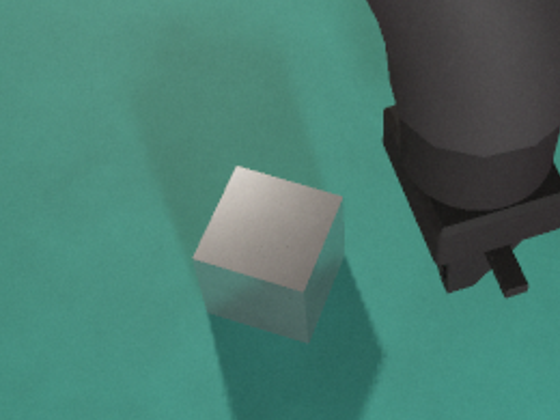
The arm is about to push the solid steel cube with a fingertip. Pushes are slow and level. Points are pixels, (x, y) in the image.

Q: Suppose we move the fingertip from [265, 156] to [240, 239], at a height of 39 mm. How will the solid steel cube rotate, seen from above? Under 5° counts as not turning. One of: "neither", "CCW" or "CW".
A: CCW
